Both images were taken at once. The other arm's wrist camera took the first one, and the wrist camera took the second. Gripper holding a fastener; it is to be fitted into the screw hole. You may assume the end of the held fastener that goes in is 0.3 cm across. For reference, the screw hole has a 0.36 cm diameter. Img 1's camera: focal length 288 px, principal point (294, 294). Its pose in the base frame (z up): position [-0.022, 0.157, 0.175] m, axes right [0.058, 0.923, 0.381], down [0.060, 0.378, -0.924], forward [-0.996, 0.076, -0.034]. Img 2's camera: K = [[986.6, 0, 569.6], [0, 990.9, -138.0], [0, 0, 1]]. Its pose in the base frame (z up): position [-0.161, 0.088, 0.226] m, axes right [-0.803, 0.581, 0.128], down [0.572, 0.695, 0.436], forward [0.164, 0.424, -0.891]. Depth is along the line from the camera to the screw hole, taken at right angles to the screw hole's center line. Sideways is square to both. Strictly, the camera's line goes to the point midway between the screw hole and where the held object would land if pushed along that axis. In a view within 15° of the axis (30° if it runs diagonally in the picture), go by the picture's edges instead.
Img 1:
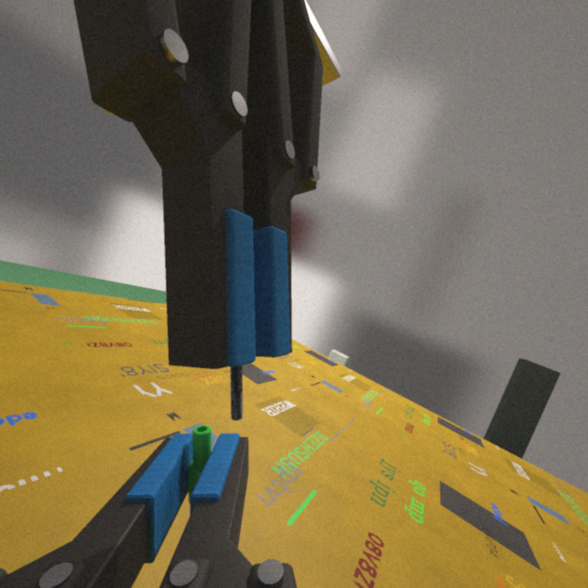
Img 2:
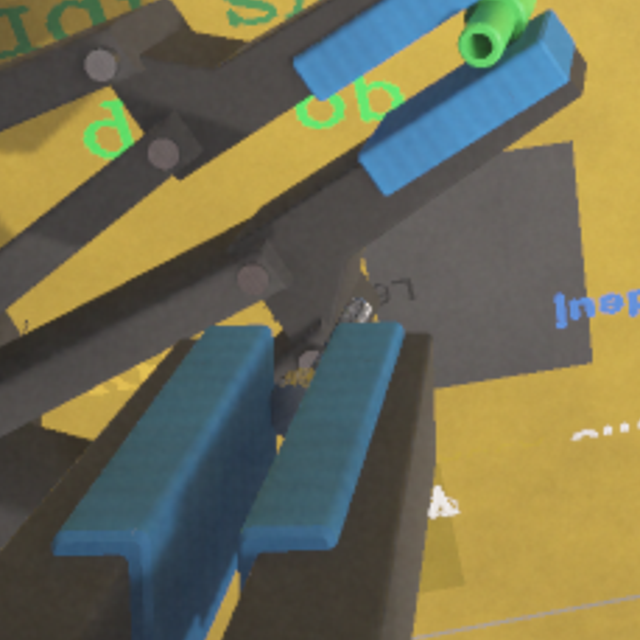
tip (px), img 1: (236, 417)
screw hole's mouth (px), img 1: (201, 429)
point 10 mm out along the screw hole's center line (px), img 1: (201, 399)
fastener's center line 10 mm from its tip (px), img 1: (236, 378)
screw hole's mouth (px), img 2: (479, 46)
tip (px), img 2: (359, 308)
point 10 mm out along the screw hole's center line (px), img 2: (464, 72)
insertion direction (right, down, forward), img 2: [0.09, -0.14, 0.99]
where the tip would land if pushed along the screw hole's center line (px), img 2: (396, 238)
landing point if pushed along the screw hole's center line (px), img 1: (237, 482)

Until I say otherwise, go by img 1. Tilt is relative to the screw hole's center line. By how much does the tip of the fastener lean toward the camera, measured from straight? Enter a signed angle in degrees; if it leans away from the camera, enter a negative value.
-3.8°

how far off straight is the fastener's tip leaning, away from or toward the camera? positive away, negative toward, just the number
+3.8°

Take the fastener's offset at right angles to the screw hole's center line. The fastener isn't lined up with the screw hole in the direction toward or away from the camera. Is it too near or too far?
Too near

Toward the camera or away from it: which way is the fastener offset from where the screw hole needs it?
Toward

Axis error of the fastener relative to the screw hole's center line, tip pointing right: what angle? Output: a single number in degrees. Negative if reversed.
0.8

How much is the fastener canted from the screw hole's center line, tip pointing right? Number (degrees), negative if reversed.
0.8
